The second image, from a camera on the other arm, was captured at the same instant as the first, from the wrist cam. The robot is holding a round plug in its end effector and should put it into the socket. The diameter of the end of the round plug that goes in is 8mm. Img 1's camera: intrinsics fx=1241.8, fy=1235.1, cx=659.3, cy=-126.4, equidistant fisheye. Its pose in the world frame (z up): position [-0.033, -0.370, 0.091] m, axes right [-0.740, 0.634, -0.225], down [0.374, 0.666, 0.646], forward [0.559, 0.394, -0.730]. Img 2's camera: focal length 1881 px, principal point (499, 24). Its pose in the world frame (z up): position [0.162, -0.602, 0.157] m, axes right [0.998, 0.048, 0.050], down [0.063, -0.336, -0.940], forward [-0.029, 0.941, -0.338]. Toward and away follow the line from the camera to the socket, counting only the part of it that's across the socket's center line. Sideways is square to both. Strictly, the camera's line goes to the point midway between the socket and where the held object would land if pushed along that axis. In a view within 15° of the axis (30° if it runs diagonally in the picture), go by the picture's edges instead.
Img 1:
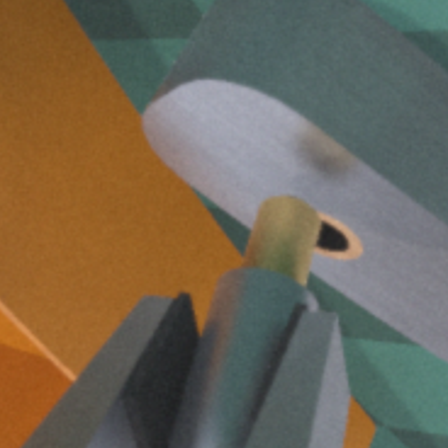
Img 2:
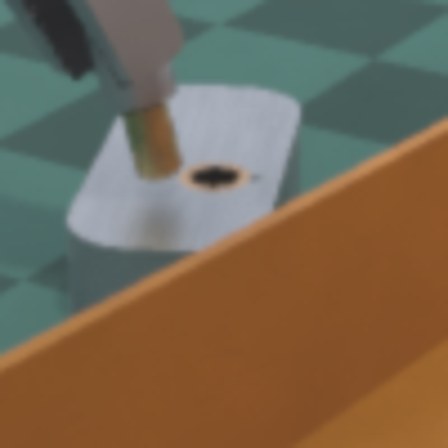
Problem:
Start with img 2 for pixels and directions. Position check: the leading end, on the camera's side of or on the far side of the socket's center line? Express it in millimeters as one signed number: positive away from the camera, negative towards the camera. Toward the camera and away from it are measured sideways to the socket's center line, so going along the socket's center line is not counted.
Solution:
-6.7
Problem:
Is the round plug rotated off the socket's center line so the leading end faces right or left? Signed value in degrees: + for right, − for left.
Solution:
+12.9
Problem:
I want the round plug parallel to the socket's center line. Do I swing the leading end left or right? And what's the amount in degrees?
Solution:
left, 12.9°
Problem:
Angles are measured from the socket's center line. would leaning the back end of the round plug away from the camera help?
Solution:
no
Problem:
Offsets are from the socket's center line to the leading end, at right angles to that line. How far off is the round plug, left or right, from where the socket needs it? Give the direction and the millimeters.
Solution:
9.0 mm left
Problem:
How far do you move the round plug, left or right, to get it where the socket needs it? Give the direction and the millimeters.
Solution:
9.0 mm right
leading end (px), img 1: (291, 209)
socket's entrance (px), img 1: (320, 233)
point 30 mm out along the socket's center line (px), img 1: (231, 428)
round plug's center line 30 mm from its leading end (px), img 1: (236, 413)
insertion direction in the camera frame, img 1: [0.22, -0.65, 0.73]
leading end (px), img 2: (161, 175)
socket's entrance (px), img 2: (214, 176)
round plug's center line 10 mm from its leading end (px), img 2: (147, 120)
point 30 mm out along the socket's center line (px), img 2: (214, 14)
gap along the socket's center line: 3.5 mm
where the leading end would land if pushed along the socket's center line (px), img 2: (161, 194)
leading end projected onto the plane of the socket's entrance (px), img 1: (302, 187)
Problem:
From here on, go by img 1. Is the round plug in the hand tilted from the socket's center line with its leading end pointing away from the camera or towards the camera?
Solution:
away
